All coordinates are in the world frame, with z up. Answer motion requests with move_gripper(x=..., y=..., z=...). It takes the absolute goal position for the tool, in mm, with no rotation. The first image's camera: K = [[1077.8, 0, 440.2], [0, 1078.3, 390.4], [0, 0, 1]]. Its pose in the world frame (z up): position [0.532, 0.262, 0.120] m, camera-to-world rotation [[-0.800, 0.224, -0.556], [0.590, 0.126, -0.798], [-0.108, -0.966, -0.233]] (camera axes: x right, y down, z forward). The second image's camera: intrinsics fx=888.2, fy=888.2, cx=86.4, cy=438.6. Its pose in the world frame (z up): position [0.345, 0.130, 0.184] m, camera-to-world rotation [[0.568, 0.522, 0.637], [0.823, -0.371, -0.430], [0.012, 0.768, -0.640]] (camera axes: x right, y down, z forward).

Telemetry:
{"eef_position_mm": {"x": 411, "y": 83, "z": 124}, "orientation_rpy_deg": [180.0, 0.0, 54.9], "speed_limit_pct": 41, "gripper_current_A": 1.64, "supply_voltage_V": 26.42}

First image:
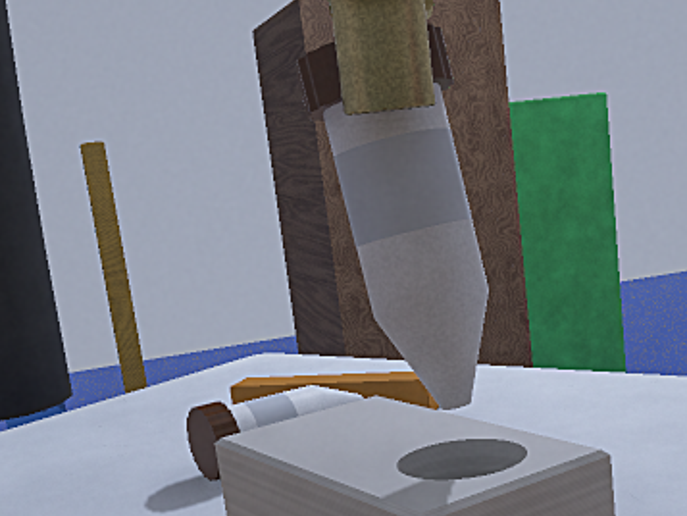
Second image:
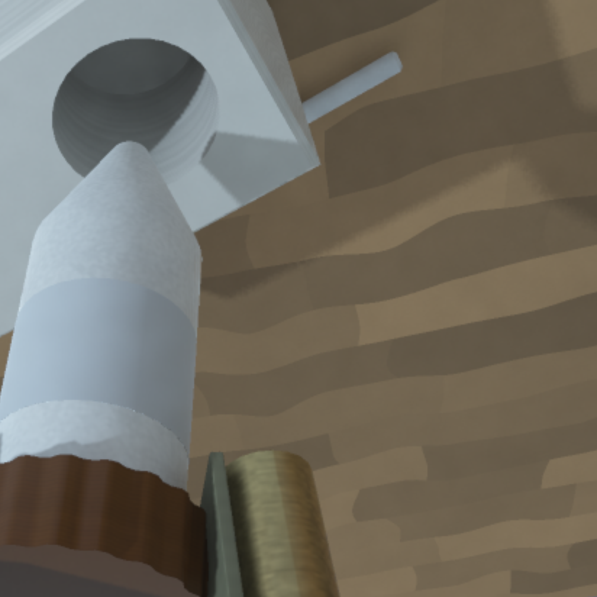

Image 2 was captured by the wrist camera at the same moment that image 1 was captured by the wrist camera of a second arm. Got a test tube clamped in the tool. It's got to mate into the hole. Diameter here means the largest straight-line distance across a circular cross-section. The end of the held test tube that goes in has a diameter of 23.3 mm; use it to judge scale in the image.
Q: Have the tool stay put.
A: move_gripper(x=411, y=83, z=124)
